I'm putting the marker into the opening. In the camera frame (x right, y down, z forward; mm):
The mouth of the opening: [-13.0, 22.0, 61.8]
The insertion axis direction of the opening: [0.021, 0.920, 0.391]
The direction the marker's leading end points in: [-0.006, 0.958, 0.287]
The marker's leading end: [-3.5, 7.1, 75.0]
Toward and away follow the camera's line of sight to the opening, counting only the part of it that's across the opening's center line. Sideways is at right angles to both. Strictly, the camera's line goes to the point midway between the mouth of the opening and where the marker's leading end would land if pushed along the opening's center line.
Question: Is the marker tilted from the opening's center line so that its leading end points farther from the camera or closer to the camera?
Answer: Closer
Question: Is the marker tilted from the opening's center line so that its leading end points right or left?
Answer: Left
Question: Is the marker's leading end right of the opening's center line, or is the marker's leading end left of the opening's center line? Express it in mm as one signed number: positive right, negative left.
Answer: 12.3
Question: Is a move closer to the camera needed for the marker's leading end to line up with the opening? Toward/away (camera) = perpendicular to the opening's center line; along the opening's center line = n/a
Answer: Yes
